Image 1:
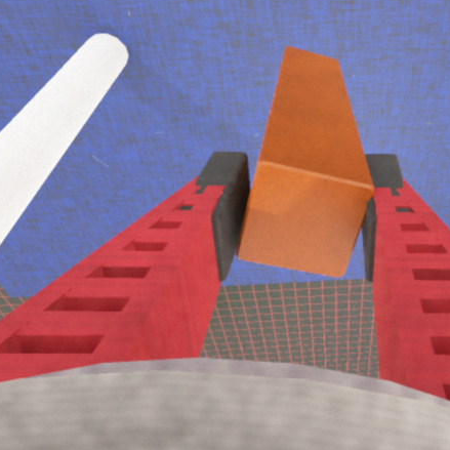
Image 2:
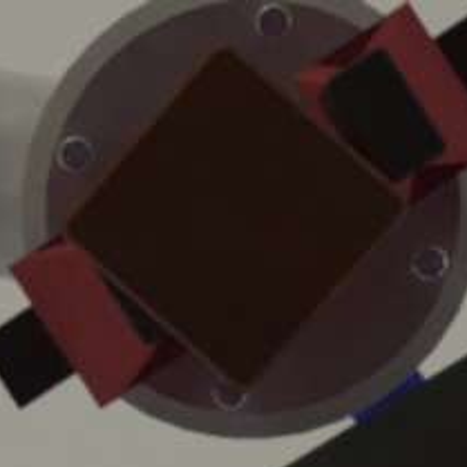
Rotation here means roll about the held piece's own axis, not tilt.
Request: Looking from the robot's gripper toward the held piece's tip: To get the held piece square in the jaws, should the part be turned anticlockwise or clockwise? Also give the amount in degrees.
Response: Anticlockwise, 15°

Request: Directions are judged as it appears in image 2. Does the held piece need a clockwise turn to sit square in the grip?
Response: Yes

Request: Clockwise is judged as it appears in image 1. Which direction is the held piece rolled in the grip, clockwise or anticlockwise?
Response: Clockwise

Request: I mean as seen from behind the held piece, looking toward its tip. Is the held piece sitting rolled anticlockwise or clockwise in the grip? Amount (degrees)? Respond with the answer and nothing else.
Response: Clockwise, 15°

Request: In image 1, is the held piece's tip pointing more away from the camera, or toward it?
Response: Away
